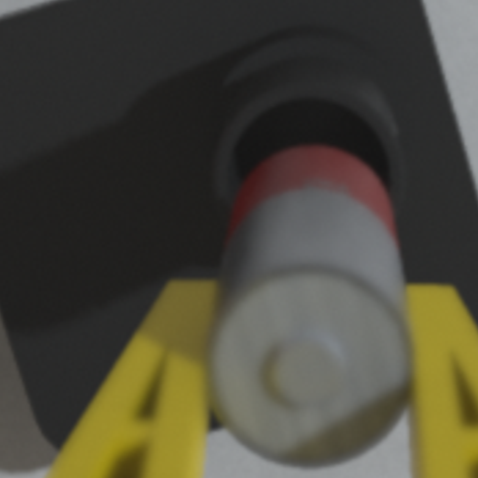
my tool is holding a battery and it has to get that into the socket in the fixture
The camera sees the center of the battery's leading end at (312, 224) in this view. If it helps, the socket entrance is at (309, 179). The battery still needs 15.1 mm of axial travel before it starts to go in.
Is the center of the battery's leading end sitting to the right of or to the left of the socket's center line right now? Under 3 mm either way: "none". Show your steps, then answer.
Tip at (312, 224), socket at (309, 179)
Gap along the axis ≈ 15.1 mm
Pushed straight in, it lands at (312, 197)
Its miss has a component of 3.8 px to the right
Scale that way ≈ 10.45 px/mm
Offset = 3.8 / 10.45 = 0.4 mm
Final answer: none
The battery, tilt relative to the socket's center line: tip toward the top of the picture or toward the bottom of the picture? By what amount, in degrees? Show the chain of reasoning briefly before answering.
Tip at (312, 224)
50 mm back along its center line: (309, 368)
If it were straight, that would be at (309, 353)
The difference has a component of 14.9 px toward the bottom of the picture
At about 14.51 px/mm, that's 14.9 / 14.51 = 1.0 mm
Its back end leans asin(1.0 / 50) = 1° that way, so its tip points toward the top of the picture
Final answer: up, 1°
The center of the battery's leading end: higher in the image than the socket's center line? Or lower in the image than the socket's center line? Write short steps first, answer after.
Tip at (312, 224), socket at (309, 179)
Gap along the axis ≈ 15.1 mm
Pushed straight in, it lands at (312, 197)
Its miss has a component of 18.4 px toward the bottom of the picture
Scale that way ≈ 10.33 px/mm
Offset = 18.4 / 10.33 = 1.8 mm
Final answer: lower
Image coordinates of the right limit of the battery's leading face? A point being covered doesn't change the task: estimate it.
(392, 224)
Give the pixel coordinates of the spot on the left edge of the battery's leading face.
(232, 224)
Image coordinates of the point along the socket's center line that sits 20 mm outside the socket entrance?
(307, 214)
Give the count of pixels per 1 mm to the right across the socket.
10.5
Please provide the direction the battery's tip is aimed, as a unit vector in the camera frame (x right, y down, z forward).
[0.00, -0.21, 0.98]
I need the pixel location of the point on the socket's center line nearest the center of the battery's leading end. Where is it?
(308, 204)
